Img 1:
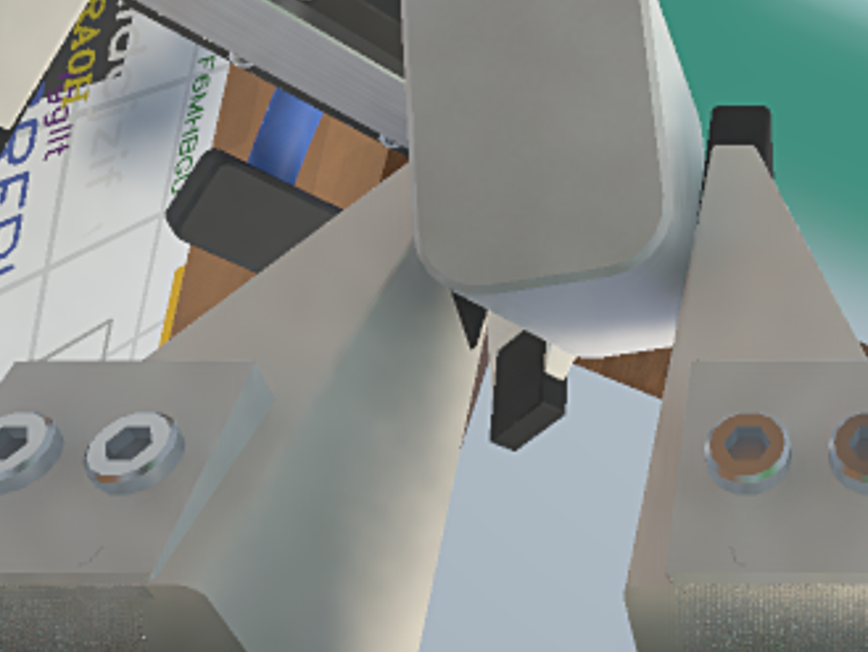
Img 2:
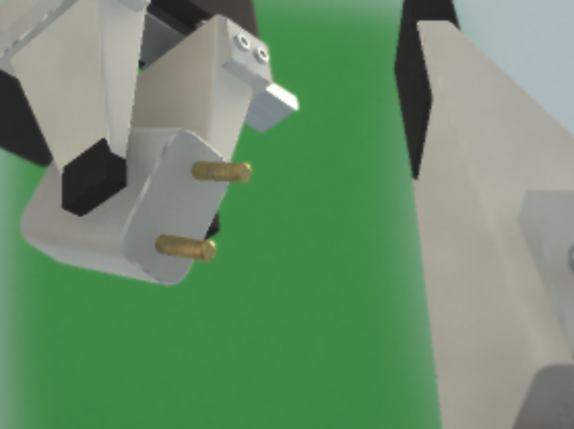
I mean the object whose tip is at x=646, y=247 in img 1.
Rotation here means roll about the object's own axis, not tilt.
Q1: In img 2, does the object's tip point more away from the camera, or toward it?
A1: Toward
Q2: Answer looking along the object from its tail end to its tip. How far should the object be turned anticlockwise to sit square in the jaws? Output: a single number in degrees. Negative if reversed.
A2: -8.8
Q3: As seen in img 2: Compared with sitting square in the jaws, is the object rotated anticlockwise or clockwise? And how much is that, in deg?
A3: Clockwise, 8.8°
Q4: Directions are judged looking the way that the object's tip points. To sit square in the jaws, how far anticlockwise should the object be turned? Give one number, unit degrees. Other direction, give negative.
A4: -8.8
